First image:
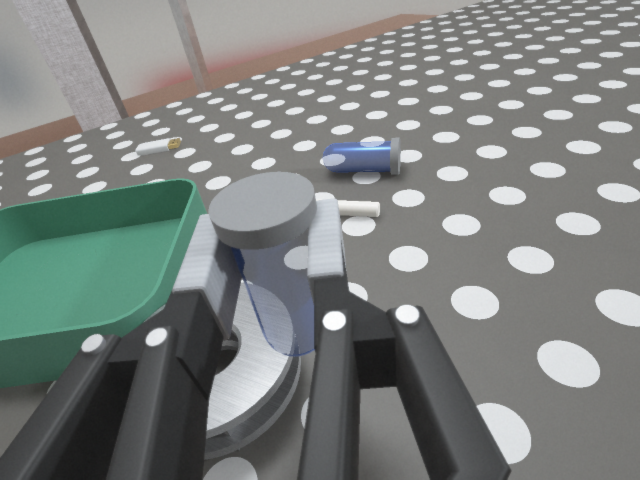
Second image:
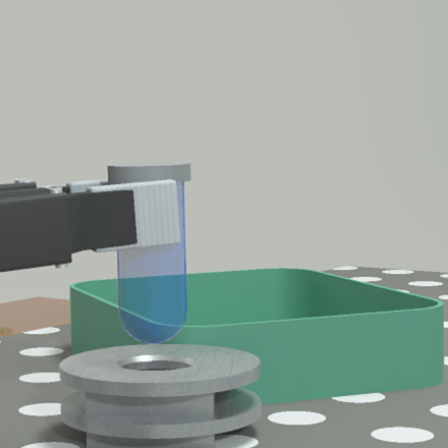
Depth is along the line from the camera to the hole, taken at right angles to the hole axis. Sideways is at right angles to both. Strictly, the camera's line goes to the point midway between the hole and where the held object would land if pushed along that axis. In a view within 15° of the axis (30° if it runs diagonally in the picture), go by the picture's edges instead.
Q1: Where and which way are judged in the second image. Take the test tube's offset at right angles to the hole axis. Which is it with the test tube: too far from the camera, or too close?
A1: Too close to the camera, 51.1 mm.
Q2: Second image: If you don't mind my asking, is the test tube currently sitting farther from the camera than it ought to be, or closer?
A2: closer
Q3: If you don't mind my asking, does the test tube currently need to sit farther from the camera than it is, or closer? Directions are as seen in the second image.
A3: farther
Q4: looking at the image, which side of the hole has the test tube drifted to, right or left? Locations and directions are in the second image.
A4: left
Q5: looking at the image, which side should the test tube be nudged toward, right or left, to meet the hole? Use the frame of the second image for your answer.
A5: right
